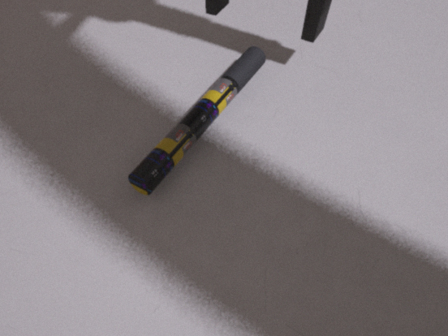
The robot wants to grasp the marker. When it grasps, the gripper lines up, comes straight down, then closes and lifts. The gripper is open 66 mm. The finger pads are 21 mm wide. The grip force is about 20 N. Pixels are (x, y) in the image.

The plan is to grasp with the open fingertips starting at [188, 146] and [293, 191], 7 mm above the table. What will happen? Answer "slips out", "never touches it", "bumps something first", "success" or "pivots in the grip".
bumps something first
